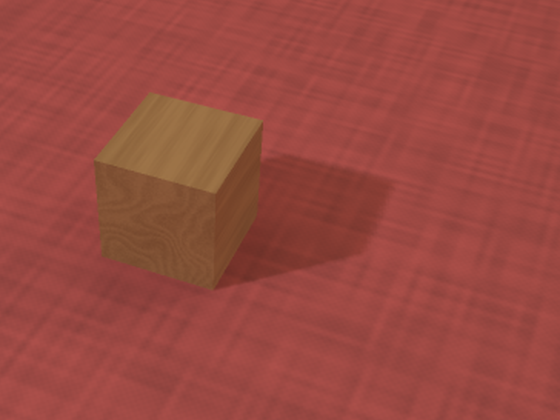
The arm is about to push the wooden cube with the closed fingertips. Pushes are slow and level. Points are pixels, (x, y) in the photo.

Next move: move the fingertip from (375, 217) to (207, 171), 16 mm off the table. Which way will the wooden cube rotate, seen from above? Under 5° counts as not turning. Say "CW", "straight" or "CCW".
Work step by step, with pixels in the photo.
In the photo, it goes mostly left.
The center of mass is at (180, 189).
The push's line passes above the center of mass.
Pushing left, above the center of mass, turns it counterclockwise.
Answer: CCW
